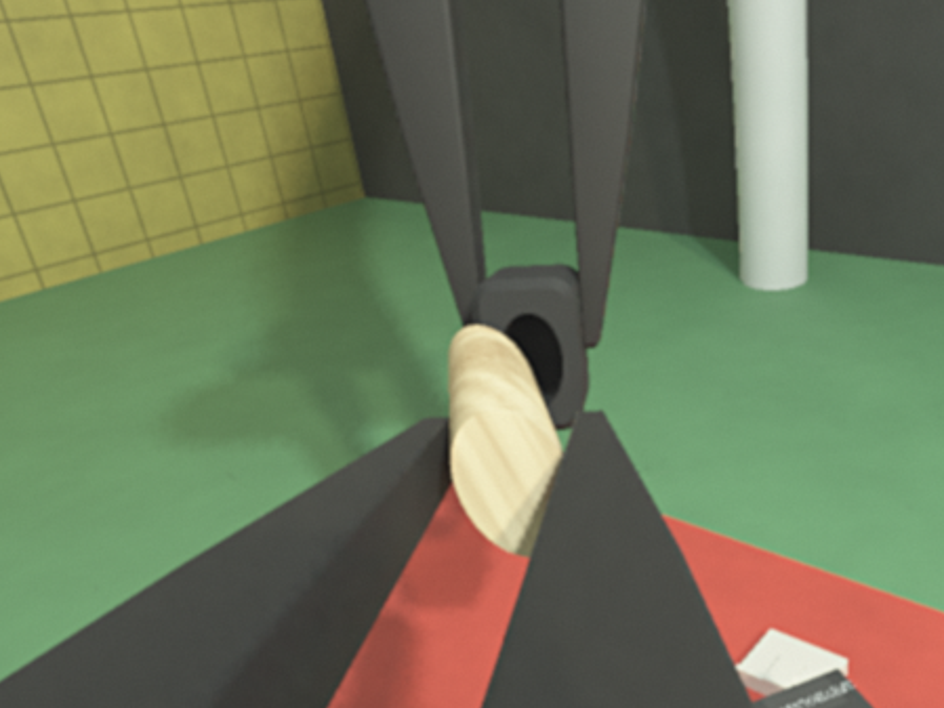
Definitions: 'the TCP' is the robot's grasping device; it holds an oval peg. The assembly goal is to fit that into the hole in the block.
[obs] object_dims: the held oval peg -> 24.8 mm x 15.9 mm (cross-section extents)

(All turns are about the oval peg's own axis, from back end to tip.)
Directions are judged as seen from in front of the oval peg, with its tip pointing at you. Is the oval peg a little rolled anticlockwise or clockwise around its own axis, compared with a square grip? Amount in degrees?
Clockwise, 23°

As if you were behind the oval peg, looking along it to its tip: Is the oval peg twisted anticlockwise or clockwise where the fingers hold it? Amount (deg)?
Anticlockwise, 23°
